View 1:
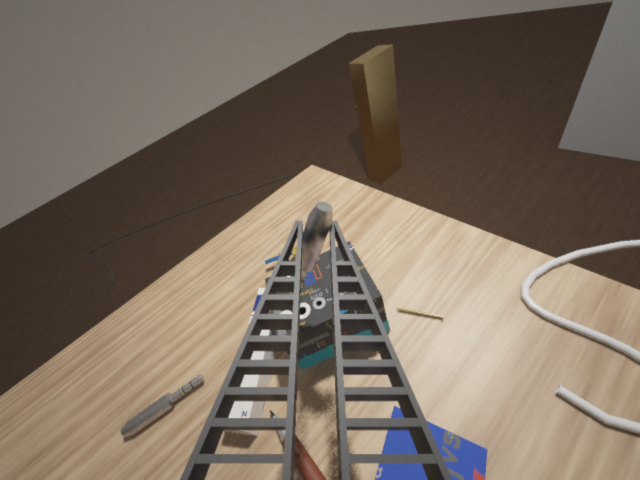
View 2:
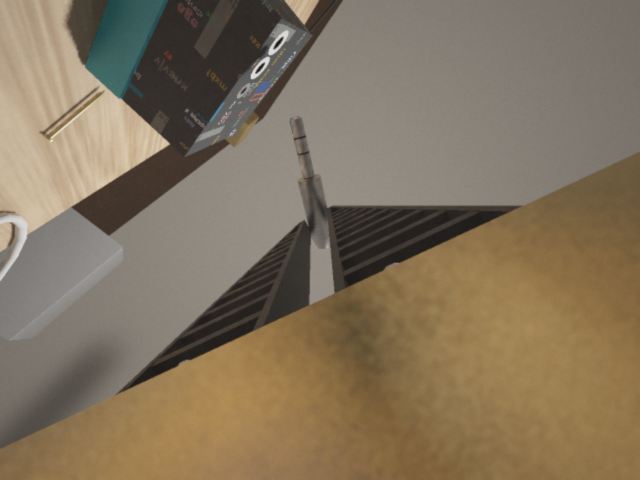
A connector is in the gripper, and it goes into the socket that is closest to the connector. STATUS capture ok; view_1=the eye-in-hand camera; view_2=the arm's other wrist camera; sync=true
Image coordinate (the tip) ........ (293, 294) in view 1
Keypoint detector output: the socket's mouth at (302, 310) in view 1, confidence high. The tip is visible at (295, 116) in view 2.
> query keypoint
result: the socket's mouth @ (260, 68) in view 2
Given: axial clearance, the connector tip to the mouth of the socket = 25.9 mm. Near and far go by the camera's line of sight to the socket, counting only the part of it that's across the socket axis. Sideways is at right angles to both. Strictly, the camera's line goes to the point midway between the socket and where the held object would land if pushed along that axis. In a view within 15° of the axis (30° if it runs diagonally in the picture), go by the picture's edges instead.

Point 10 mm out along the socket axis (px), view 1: (297, 303)
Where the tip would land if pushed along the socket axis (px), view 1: (306, 313)
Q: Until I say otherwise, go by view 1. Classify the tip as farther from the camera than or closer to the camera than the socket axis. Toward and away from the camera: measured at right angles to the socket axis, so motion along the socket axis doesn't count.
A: Closer
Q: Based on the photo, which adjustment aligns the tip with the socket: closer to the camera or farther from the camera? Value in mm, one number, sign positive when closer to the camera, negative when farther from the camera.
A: -4
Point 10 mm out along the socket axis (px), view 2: (275, 85)
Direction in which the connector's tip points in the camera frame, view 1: [-0.26, 0.75, 0.61]
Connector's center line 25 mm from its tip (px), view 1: (302, 269)
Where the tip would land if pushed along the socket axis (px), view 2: (254, 71)
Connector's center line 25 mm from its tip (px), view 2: (306, 168)
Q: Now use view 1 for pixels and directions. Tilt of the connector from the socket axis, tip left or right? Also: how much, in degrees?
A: 30 degrees left
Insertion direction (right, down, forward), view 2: [-0.69, -0.68, -0.25]
